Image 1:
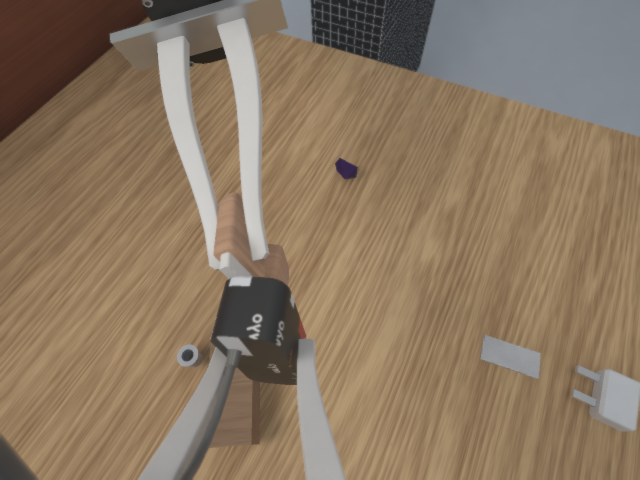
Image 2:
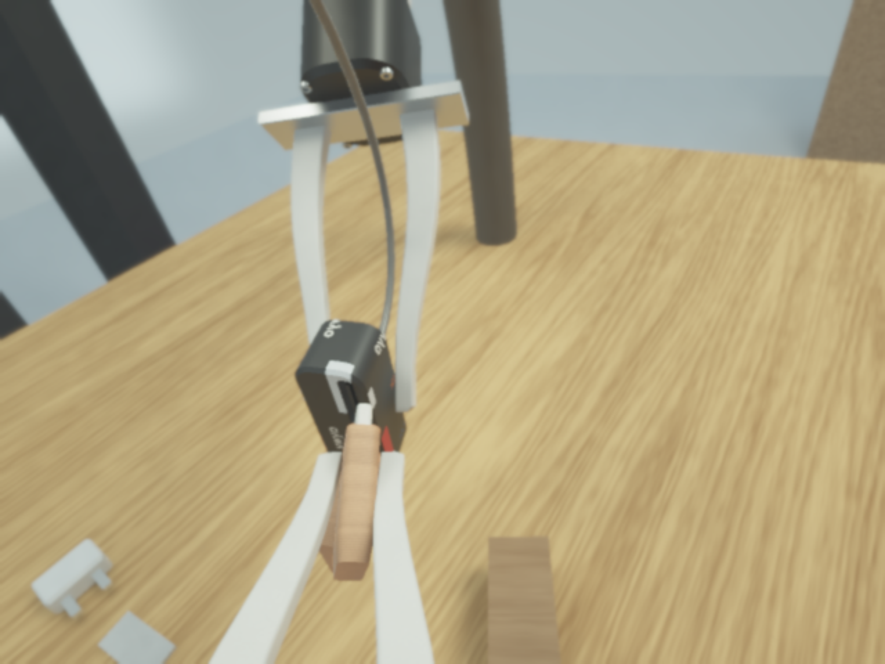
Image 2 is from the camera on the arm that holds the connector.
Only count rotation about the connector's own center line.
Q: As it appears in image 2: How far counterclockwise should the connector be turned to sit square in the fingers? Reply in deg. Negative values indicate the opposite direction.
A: 11
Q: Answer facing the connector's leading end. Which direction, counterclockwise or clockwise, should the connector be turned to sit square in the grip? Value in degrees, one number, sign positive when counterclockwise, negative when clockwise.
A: -11
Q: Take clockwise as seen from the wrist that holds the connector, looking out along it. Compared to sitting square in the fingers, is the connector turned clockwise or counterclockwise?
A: Clockwise
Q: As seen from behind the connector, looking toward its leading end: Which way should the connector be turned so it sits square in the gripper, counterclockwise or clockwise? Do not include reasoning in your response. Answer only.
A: Counterclockwise
